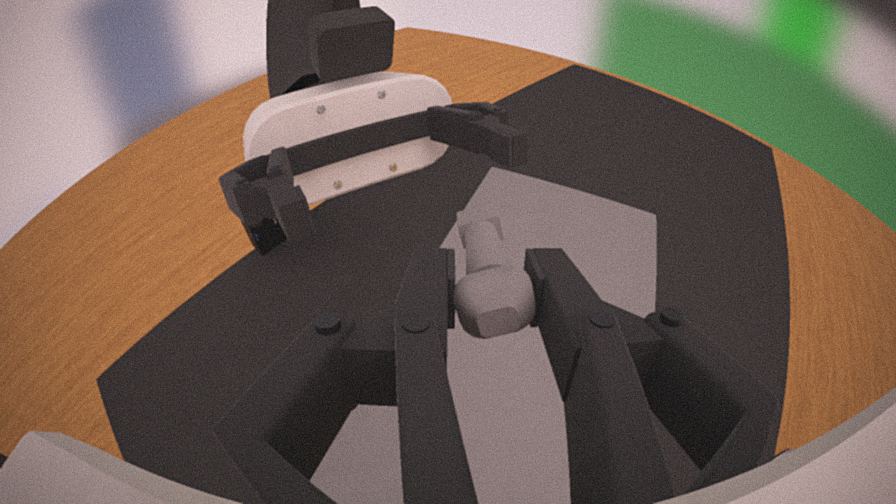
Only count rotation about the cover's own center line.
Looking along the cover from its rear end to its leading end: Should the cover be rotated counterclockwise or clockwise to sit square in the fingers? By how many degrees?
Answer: 15.6 degrees clockwise
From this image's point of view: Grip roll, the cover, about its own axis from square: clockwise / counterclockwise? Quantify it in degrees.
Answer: 15.6 degrees counterclockwise
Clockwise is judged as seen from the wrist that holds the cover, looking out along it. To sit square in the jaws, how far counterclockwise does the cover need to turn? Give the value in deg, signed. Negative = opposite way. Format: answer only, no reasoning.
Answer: -15.6
